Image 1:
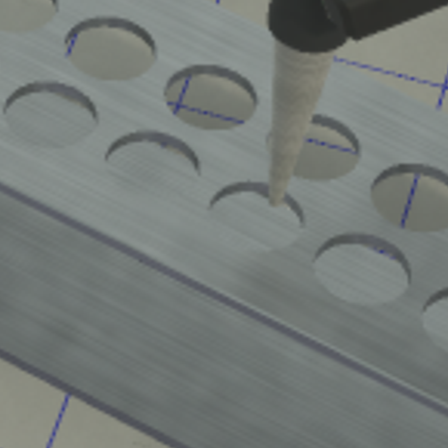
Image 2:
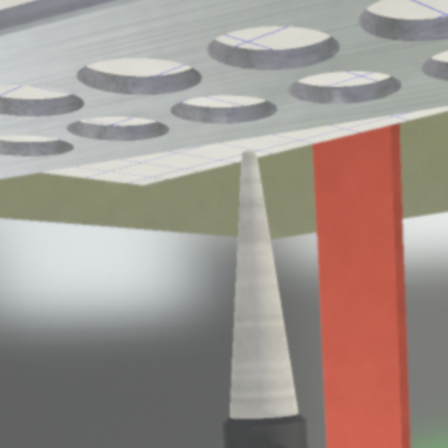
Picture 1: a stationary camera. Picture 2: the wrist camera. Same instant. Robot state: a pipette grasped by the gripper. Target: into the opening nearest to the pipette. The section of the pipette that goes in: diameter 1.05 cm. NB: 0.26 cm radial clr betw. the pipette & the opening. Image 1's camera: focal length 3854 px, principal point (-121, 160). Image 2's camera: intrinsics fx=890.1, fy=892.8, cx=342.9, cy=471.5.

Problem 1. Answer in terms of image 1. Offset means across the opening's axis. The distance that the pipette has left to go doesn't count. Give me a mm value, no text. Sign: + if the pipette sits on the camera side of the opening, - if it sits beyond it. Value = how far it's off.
2

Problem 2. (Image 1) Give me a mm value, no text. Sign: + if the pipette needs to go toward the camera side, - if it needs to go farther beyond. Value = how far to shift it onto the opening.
-2

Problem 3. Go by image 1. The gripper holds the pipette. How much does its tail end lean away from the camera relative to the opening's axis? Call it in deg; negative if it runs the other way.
0

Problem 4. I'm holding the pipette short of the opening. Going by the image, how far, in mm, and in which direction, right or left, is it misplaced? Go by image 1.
3 mm, right

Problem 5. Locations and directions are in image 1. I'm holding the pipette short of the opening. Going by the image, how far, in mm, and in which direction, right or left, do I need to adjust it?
3 mm, left

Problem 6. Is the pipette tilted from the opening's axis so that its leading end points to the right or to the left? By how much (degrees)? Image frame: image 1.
0 degrees

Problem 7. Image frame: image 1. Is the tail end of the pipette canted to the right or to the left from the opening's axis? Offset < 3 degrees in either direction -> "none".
none
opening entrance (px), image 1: (256, 216)
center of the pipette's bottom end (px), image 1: (274, 202)
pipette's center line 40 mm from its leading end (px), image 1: (309, 22)
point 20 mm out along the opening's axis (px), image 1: (272, 129)
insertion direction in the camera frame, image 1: [-0.06, 0.70, 0.71]
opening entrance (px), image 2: (224, 110)
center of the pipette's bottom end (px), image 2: (249, 152)
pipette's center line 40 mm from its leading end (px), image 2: (264, 423)
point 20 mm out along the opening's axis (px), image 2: (232, 250)
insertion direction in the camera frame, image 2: [-0.04, -0.99, -0.14]
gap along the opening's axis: 6 mm
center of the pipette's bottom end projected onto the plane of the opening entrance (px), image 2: (246, 108)
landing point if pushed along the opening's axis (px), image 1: (269, 228)

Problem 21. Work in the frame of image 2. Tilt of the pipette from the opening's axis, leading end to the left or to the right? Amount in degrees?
0 degrees
